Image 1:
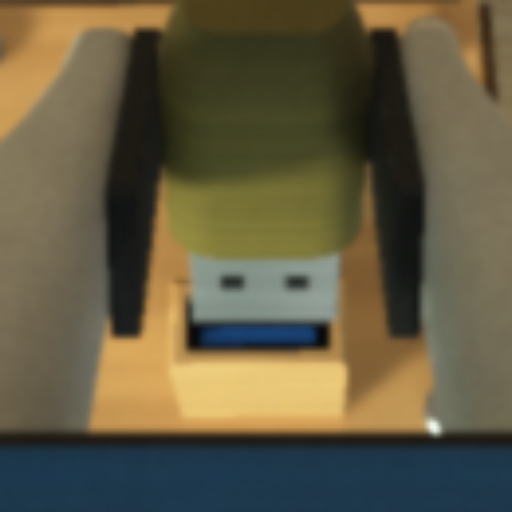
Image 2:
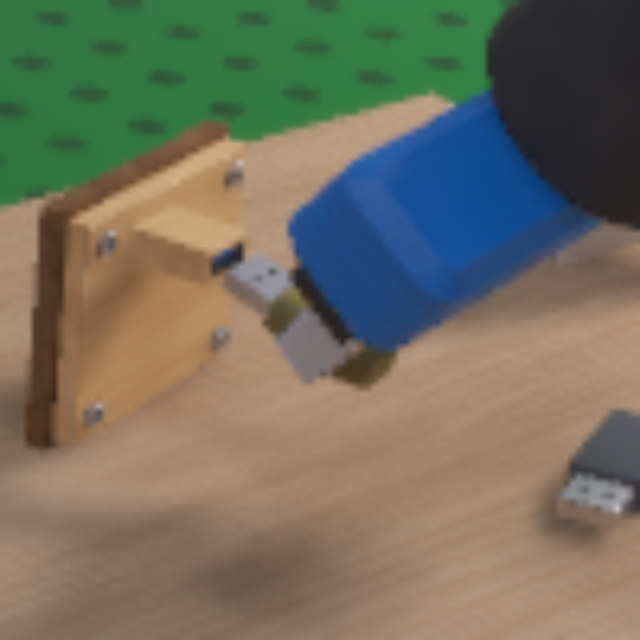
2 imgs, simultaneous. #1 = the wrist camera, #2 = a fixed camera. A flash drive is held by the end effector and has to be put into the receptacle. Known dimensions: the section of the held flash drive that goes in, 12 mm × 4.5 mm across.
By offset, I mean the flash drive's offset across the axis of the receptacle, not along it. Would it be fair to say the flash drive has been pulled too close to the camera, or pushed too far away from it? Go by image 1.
pushed
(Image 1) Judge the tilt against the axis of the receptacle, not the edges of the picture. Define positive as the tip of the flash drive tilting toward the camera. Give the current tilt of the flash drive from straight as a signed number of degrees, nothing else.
17.9
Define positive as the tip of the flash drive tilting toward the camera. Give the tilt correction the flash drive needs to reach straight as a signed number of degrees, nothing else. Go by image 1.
-17.9
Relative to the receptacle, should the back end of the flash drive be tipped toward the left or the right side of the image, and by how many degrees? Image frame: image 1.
Toward the left side, 2.6 degrees
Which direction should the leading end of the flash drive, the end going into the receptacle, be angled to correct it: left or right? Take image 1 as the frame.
right
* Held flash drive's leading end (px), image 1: [265, 299]
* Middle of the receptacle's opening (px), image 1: [257, 322]
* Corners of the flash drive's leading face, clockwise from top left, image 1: [194, 276], [335, 276], [337, 322], [192, 322]
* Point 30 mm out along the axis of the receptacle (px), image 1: [247, 203]
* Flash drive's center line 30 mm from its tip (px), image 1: [265, 55]
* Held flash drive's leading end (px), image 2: [239, 269]
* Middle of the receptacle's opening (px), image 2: [228, 258]
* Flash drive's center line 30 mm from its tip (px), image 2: [356, 353]
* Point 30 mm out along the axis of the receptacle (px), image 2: [357, 301]
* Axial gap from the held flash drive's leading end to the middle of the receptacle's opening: 0.32 cm
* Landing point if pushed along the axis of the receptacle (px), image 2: [225, 264]
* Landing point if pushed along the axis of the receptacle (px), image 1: [265, 310]
